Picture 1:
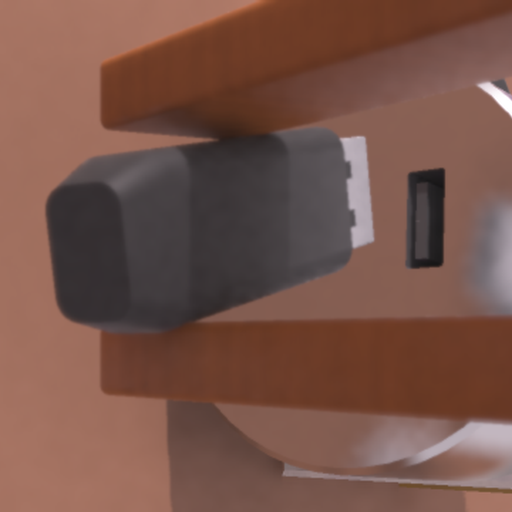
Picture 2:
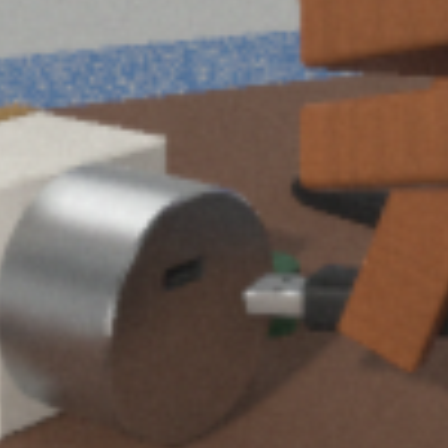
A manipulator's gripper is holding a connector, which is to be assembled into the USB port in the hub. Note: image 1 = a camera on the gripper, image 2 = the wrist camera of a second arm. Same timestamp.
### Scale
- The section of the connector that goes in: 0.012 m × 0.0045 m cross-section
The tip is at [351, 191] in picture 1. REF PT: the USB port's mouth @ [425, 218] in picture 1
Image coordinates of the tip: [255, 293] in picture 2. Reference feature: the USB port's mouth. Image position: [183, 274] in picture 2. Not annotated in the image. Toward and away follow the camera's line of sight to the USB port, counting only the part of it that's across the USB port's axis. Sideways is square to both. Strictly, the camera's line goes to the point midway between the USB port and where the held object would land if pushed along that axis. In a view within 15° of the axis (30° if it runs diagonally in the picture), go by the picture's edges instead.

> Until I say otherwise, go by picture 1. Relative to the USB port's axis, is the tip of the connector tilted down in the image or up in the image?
Up
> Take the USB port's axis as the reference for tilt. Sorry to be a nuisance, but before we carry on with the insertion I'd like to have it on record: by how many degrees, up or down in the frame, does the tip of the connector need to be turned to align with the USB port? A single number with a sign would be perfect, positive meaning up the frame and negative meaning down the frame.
-13°
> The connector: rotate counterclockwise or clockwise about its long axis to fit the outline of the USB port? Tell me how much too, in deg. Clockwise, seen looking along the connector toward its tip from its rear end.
1° counterclockwise
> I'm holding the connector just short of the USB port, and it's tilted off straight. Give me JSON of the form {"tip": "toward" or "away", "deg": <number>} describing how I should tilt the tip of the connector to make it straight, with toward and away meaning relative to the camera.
{"tip": "toward", "deg": 12}
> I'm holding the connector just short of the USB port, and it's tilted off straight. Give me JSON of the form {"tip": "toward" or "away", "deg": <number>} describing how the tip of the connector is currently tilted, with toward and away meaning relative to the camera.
{"tip": "away", "deg": 12}
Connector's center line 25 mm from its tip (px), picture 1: [248, 215]
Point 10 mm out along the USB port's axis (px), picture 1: [386, 204]
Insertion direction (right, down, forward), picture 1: [0.72, 0.10, 0.69]
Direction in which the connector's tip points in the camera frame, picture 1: [0.64, -0.19, 0.75]
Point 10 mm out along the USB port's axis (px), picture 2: [222, 284]
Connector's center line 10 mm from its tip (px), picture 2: [304, 296]
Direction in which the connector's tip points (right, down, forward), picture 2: [-0.90, -0.03, 0.43]
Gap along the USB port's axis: 18.3 mm
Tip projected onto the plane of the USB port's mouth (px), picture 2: [183, 274]
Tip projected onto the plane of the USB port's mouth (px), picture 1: [425, 218]
